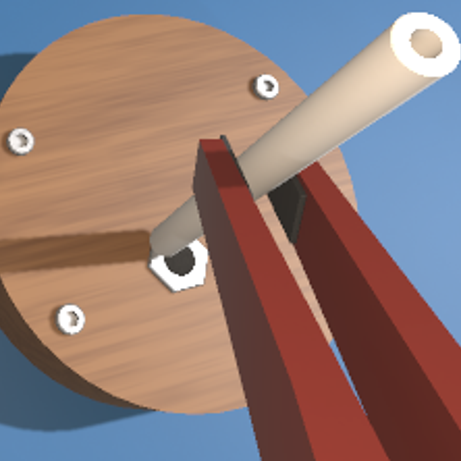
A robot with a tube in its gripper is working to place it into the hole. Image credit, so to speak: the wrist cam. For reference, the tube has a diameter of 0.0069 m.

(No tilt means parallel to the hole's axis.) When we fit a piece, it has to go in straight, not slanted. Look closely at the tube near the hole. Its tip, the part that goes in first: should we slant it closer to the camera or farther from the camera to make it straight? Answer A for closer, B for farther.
A

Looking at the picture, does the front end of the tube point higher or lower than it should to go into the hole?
lower

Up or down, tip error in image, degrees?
Down 4°

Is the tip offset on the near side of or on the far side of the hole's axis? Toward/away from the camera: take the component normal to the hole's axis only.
near side
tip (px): (165, 240)
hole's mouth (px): (179, 258)
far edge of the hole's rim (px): (193, 253)
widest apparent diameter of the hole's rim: 35 px
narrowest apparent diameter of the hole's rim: 30 px
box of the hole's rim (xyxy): [163, 241, 195, 275]
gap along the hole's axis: 3.1 mm
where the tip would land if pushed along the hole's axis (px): (160, 242)
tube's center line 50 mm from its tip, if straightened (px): (267, 200)
